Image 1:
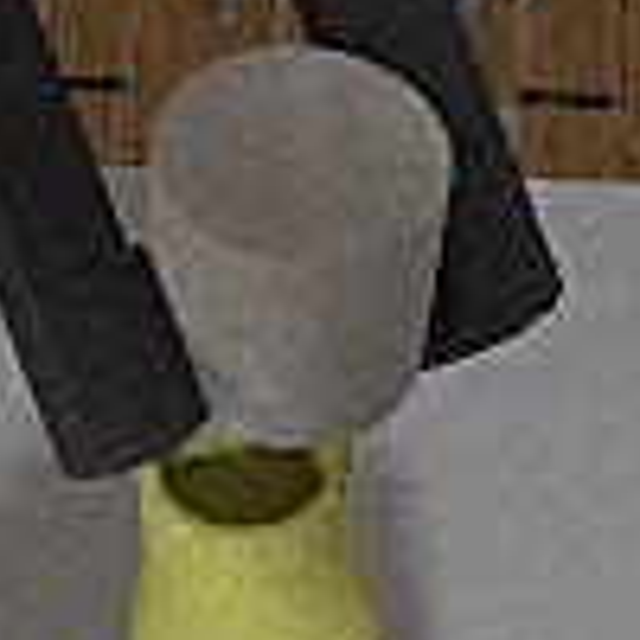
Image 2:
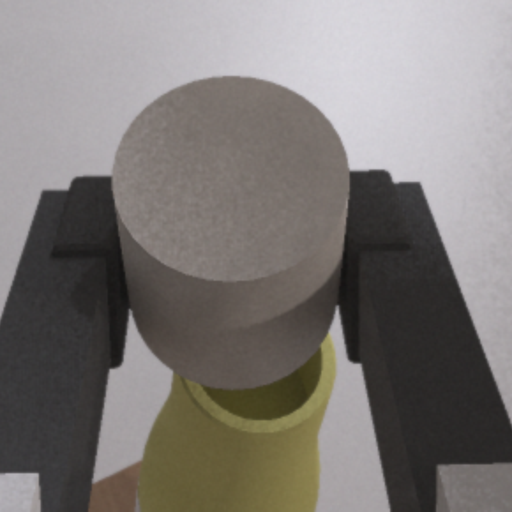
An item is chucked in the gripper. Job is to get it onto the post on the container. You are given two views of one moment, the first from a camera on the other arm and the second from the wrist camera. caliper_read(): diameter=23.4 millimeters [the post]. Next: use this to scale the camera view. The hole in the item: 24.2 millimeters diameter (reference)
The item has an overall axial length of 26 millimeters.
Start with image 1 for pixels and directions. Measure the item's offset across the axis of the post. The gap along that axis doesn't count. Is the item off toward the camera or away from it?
away
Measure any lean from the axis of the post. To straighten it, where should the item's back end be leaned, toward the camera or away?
It should be leaned toward the camera.
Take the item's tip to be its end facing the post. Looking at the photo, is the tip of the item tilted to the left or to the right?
To the left.
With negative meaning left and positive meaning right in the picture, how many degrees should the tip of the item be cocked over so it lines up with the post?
5°
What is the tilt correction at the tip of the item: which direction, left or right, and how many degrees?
Right, 5°
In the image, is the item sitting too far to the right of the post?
Yes
